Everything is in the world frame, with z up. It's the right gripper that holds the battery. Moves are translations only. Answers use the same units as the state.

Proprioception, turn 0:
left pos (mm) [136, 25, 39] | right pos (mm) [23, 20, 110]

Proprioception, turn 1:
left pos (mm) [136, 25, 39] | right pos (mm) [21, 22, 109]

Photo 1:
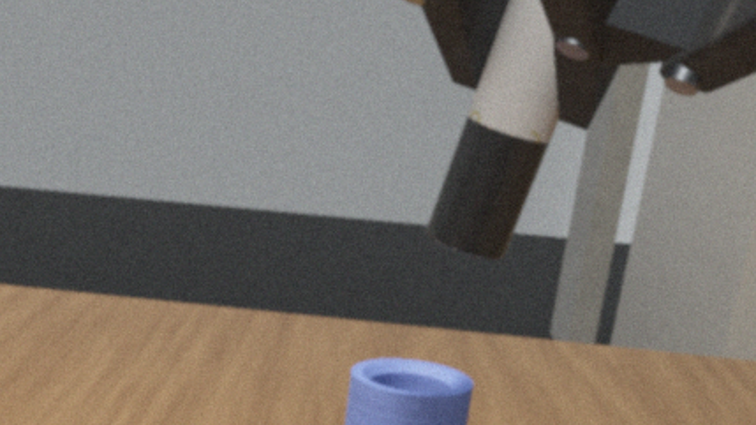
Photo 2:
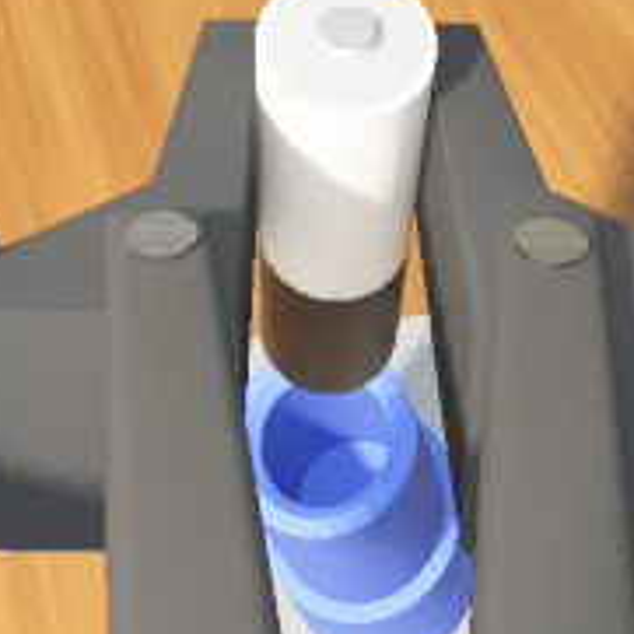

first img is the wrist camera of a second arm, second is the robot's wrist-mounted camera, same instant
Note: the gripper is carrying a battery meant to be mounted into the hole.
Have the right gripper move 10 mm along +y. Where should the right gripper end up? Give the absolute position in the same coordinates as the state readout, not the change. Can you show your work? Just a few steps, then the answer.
Now at [21, 22, 109]
Move by [0, 10, 0]
x: 21 + 0 = 21
y: 22 + 10 = 32
z: 109 + 0 = 109
=> [21, 32, 109]
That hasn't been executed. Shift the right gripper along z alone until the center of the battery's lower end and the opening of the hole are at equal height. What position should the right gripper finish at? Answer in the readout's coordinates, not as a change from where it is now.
[21, 22, 84]
